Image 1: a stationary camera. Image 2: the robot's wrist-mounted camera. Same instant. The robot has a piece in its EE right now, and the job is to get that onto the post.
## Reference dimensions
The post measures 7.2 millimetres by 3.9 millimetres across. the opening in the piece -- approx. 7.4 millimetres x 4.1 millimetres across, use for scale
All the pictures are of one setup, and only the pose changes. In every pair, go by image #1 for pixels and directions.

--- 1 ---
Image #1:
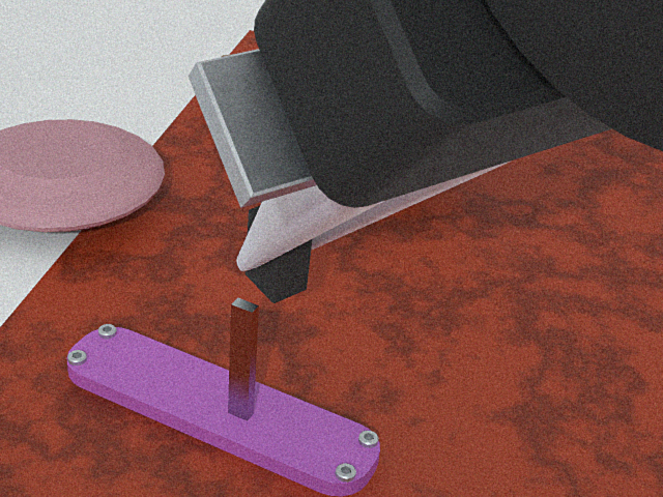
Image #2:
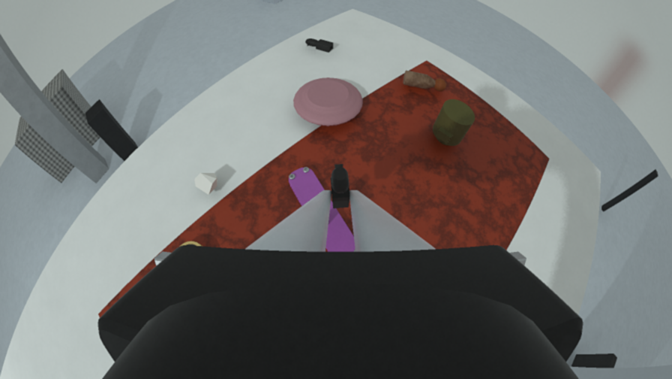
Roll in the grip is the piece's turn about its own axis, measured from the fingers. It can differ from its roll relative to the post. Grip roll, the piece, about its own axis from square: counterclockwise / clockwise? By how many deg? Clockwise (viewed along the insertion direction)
Counterclockwise, 5°
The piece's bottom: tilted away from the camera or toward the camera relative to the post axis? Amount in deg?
Away, 6°
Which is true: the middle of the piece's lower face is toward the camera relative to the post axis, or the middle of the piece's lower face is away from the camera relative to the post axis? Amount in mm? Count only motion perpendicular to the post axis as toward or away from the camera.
Away, 9 mm
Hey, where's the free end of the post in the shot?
(245,305)
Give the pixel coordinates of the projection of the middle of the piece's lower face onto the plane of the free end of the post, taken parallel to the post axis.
(275,287)
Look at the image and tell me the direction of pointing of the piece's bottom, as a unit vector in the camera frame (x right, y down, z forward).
[-0.10, 0.76, 0.64]

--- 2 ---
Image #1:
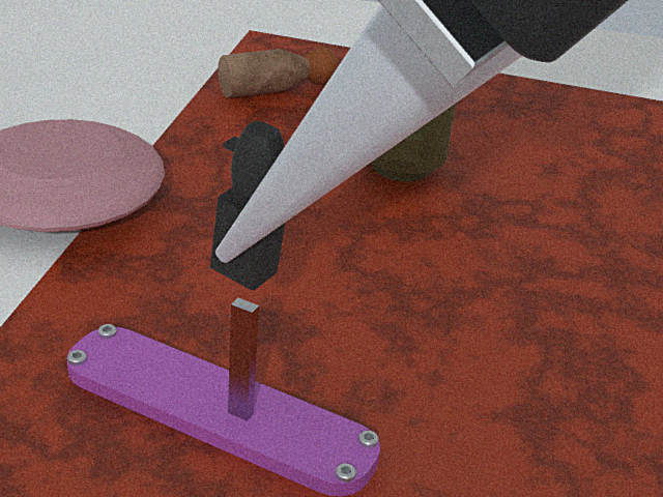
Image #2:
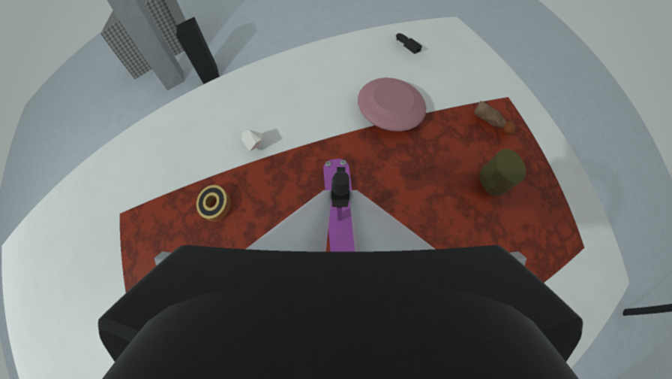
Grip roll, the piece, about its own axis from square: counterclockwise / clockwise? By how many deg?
0°
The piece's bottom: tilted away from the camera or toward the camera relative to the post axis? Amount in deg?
Away, 2°
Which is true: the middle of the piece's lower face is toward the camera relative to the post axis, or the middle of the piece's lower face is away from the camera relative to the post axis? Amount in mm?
Away, 1 mm
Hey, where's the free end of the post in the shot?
(245,305)
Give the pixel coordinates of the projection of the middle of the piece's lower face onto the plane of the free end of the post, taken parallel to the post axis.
(242,301)
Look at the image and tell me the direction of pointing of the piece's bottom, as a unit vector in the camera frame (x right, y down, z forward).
[-0.16, 0.80, 0.58]

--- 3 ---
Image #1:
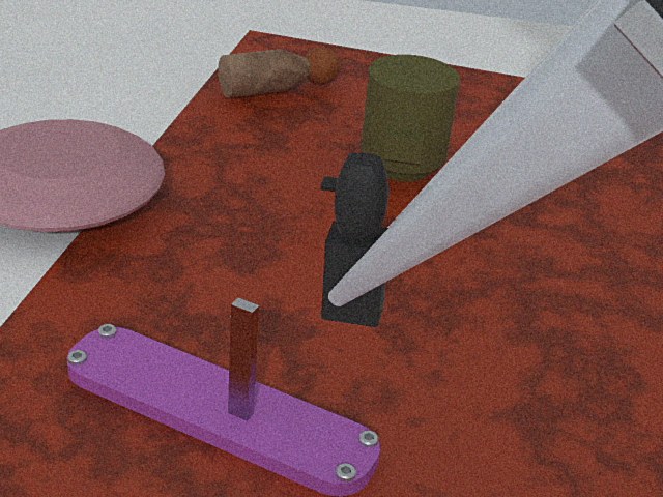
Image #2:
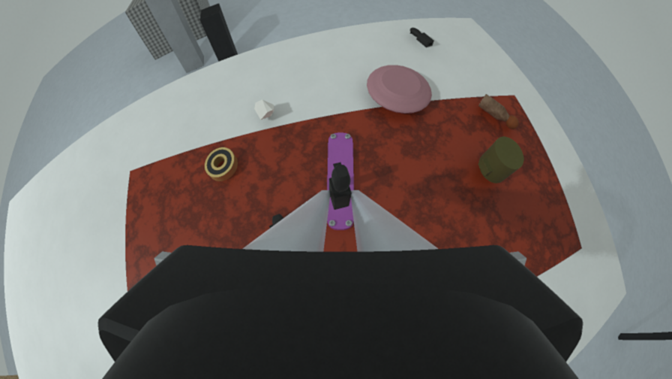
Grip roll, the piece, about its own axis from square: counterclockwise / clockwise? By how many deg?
Counterclockwise, 16°
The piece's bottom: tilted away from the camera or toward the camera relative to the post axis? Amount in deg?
Toward, 3°
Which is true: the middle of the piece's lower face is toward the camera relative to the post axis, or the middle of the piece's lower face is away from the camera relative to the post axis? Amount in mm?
Toward, 14 mm
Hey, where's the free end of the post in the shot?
(245,305)
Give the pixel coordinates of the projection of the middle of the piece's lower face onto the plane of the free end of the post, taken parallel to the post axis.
(349,342)
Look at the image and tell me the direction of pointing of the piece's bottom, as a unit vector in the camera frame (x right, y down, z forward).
[-0.05, 0.86, 0.51]
